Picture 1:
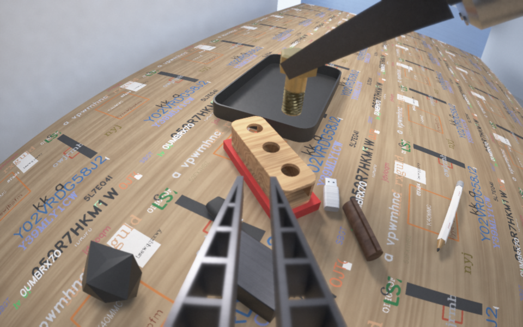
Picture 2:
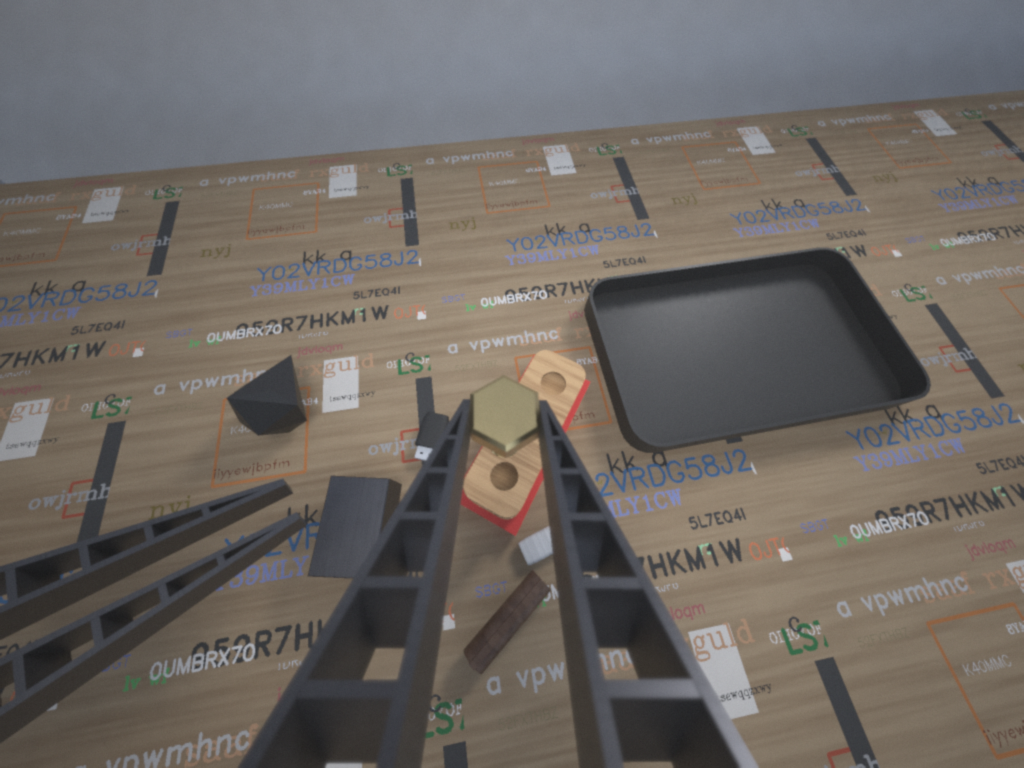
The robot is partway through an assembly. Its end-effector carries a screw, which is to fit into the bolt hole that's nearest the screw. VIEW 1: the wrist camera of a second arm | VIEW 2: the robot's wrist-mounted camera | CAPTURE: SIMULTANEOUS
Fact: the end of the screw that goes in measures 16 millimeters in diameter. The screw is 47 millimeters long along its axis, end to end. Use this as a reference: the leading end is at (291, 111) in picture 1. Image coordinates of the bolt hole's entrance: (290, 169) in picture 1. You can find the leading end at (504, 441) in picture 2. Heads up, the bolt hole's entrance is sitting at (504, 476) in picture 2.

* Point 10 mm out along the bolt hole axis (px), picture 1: (292, 161)
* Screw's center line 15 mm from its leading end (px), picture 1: (294, 93)
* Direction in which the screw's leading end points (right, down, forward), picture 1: [-0.07, 0.74, 0.66]
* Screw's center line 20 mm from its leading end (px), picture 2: (504, 430)
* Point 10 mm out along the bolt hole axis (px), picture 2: (504, 473)
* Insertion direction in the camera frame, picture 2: [-0.02, 0.38, 0.92]
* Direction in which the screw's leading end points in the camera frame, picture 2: [-0.02, 0.38, 0.92]
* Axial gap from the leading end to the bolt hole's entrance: 57.5 mm
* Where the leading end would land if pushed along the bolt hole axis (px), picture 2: (504, 463)
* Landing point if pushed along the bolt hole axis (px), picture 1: (282, 166)
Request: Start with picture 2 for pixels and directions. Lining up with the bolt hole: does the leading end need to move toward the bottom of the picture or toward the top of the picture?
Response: Down
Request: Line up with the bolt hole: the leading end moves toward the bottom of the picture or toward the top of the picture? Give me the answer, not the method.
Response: Down
